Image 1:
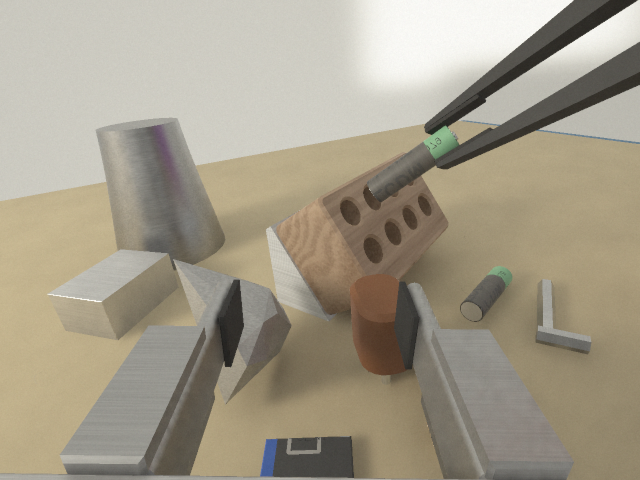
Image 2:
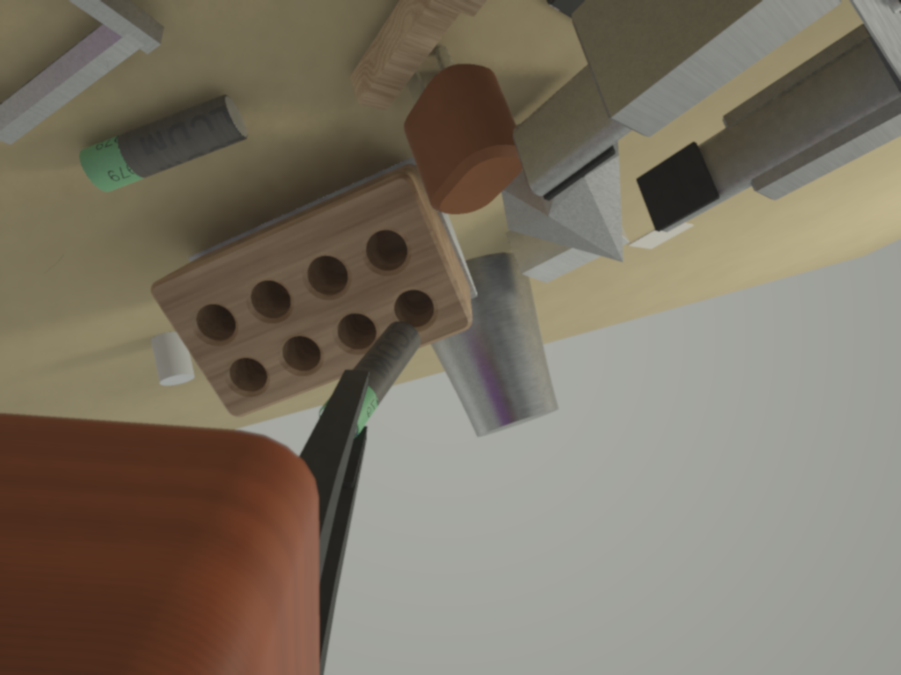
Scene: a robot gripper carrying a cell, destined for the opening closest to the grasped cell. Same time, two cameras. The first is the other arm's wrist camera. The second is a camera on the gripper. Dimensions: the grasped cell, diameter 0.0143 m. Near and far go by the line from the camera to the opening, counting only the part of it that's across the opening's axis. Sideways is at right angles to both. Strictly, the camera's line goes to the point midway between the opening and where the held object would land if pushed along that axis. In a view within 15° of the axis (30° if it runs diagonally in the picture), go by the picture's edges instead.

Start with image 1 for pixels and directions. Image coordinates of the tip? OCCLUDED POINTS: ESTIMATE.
x=373, y=192
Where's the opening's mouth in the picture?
x=352, y=211
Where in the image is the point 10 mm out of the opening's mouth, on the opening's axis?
x=364, y=204
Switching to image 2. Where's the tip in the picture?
x=403, y=336
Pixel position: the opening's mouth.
x=413, y=310
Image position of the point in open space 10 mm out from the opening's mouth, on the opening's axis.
x=412, y=318
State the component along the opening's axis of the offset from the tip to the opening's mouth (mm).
17 mm
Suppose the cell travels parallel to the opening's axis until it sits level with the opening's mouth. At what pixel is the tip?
x=407, y=321
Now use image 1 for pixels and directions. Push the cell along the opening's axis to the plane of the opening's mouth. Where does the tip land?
x=353, y=204
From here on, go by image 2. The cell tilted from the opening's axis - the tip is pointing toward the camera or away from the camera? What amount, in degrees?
toward, 17°
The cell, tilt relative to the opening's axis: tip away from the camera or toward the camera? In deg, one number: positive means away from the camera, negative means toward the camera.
-17
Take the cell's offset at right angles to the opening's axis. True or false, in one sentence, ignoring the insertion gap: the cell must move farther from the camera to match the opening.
False, it must not move farther from the camera.
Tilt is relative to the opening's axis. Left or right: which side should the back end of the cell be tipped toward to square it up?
Right
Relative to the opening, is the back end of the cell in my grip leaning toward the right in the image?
No
